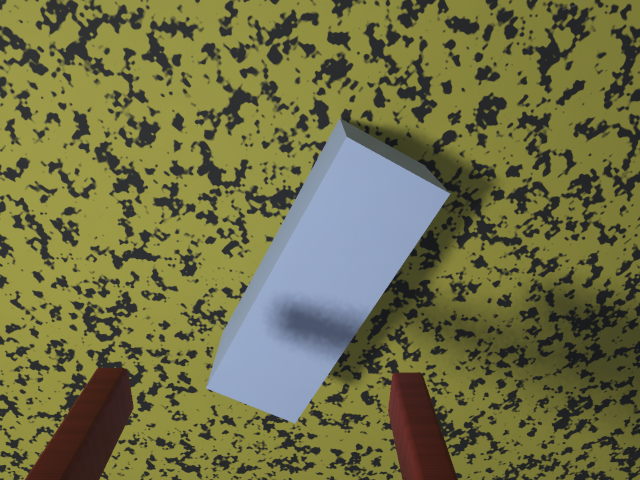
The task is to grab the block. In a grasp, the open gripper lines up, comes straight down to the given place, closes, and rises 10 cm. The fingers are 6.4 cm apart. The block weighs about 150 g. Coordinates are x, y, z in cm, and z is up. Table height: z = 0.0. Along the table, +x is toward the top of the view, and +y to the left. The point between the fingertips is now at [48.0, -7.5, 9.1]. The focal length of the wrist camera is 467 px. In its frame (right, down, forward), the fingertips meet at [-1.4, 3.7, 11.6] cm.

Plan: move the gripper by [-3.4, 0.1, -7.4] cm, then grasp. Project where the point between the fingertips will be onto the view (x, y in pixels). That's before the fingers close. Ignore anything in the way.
[280, 333]

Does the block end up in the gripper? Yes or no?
Yes
